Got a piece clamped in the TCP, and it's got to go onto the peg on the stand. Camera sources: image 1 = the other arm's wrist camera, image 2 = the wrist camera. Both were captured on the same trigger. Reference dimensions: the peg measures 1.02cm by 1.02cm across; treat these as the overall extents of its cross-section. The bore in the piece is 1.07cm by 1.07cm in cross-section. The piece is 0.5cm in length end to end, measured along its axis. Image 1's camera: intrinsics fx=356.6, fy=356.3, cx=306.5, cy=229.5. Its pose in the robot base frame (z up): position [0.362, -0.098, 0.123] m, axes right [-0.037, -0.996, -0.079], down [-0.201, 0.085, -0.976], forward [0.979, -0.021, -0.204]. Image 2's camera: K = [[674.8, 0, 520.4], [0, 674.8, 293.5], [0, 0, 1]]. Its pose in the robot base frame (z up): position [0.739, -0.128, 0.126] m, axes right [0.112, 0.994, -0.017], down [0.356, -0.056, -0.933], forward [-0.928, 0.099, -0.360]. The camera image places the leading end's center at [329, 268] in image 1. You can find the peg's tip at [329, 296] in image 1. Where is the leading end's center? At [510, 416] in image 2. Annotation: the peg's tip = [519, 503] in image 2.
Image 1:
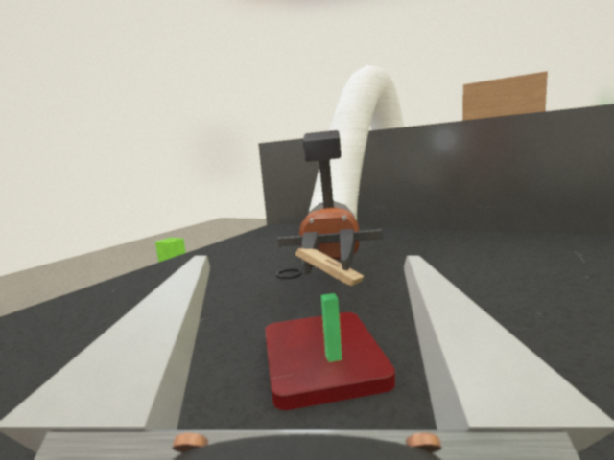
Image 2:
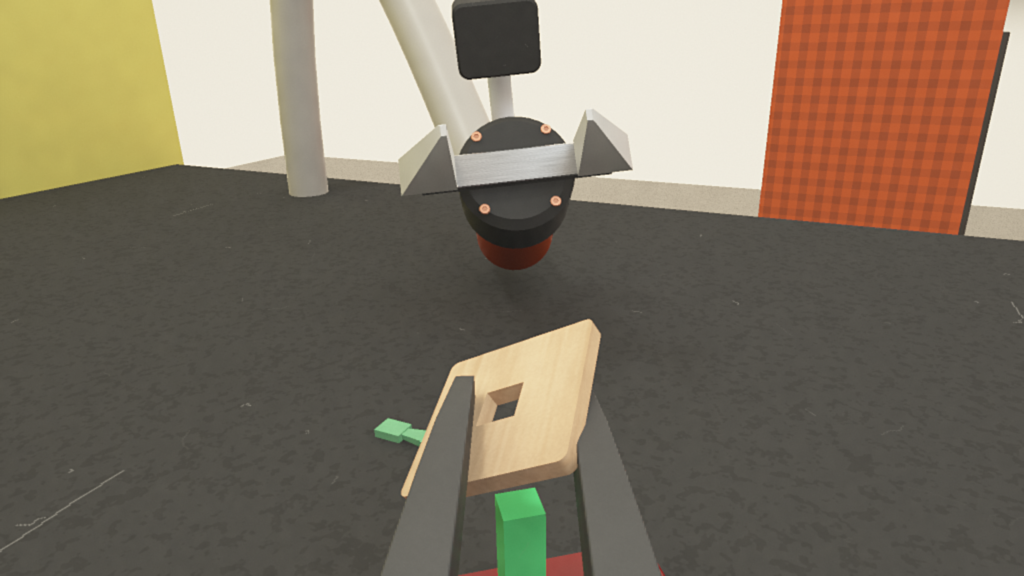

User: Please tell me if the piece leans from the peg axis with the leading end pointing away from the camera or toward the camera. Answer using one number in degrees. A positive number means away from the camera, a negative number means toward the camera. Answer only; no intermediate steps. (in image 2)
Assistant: 9
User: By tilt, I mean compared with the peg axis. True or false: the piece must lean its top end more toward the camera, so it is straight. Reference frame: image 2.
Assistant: False
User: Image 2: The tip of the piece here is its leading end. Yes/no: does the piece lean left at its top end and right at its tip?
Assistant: yes
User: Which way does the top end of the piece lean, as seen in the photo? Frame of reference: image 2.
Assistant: Left
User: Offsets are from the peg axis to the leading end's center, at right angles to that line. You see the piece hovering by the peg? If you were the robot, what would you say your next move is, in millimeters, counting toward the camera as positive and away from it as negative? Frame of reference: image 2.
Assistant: +3.0 mm
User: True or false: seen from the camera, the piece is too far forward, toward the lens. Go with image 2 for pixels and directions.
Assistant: False
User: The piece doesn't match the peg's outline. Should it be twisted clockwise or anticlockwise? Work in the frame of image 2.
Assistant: anticlockwise
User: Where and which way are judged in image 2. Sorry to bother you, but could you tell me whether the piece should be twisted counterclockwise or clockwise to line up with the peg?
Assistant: Counterclockwise
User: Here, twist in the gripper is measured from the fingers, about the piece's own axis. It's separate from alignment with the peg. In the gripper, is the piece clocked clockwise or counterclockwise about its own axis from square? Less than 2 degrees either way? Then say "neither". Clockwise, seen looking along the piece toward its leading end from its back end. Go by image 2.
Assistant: clockwise
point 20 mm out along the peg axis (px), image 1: [327, 270]
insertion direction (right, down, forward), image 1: [0.08, 0.98, 0.20]
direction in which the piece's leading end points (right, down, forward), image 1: [-0.45, 0.89, 0.08]
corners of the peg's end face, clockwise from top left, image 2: [494, 494], [534, 487], [545, 513], [503, 521]
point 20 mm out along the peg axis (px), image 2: [518, 432]
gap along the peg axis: 22.3 mm
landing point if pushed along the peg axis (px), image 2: [512, 496]
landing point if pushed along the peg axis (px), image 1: [331, 298]
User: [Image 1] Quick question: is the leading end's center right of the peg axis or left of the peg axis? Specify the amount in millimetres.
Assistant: 1.6 mm right
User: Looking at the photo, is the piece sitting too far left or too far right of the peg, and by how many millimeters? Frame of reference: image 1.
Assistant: Too far right, 1.6 mm
